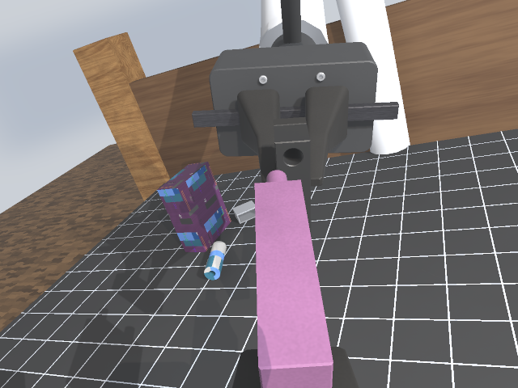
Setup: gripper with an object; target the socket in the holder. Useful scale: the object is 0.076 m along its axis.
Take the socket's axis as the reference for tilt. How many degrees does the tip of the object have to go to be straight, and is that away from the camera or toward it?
2°, away from the camera
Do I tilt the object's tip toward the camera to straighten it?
No.
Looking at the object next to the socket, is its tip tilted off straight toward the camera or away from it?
Its tip is tilted off toward the camera.
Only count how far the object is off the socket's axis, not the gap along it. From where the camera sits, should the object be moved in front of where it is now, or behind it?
behind
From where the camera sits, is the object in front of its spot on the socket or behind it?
in front
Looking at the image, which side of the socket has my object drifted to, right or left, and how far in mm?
Left, 6.9 mm
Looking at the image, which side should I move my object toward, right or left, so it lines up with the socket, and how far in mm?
Right, 6.9 mm
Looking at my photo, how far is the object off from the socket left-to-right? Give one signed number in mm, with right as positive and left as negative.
-6.9 mm
